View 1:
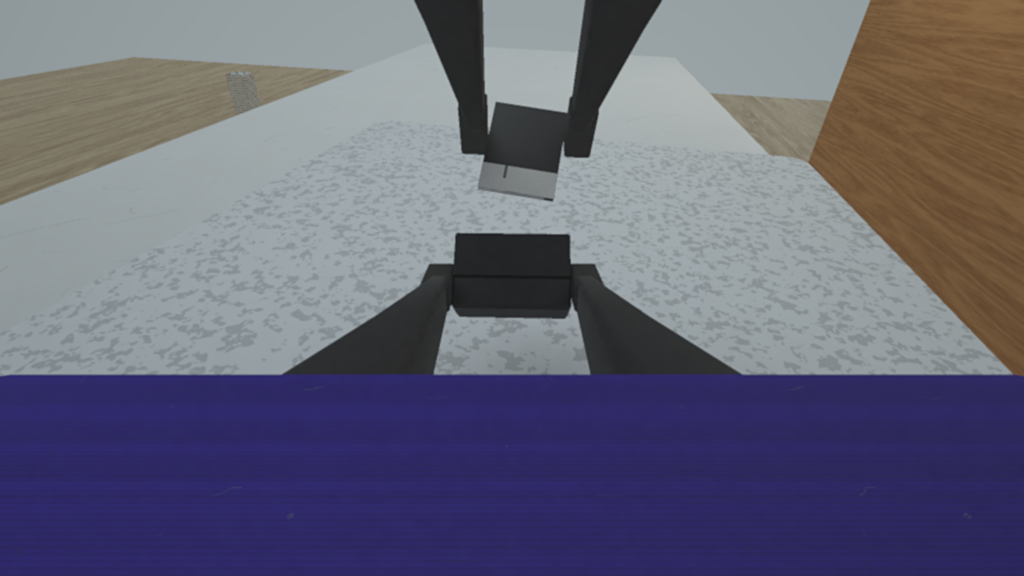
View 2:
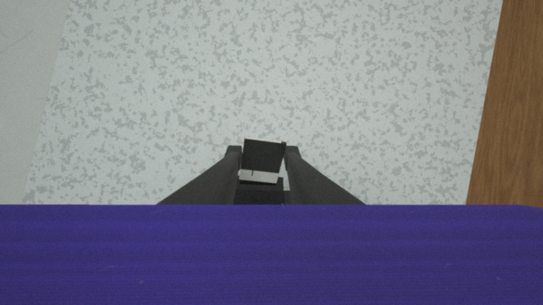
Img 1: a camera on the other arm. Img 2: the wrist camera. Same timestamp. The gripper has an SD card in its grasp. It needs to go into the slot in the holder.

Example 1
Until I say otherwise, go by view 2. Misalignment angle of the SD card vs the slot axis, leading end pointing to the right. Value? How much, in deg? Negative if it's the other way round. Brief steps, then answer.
Leading end at x=257, y=180
30 mm back along its center line: x=265, y=142
If it were straight, that would be at x=257, y=142
The difference has a component of 7.6 px to the right
At about 1.76 px/mm, that's 7.6 / 1.76 = 4.3 mm
Its back end leans asin(4.3 / 30) = 8° that way, so its leading end points to the left
=> -8
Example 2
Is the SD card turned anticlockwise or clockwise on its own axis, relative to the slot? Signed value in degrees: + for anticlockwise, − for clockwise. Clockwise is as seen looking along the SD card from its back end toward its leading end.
3
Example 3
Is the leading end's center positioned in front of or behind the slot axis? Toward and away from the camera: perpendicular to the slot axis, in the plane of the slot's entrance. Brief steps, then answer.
View 2: leading end at x=257, y=180, slot at x=257, y=182
View 1: leading end at x=515, y=194, slot at x=513, y=241
Let g be the gap along the axis, d the offset away from view 2's camera, and s the offset to the right in view 2
s ≈ 0.0 mm
In view 2 it looks 1.5 mm out along the axis: 0.7 g + 0.71 d = 1.5
In view 1 it looks 14.6 mm out along the axis: 0.93 g - 0.38 d - 0.01 s = 14.6
Solving: g = 11.8 mm, d = -9.5 mm
=> In front
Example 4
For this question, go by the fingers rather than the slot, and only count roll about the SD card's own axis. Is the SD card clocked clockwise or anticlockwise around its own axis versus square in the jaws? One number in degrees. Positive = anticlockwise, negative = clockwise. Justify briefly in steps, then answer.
Across its leading end, its midline runs from x=239, y=178 to x=276, y=182
Square in the fingers, that would run from x=239, y=178 to x=276, y=182
So it's rolled about 0°
=> 0
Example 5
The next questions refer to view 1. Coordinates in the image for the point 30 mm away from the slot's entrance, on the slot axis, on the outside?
x=515, y=159
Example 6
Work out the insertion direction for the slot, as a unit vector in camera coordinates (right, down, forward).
[-0.02, 0.96, -0.29]
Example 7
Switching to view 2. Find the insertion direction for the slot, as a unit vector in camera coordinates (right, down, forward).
[-0.03, 0.78, 0.62]
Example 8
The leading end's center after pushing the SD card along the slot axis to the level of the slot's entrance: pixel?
x=258, y=192
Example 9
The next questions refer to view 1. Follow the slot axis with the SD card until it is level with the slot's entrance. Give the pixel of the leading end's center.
x=514, y=229
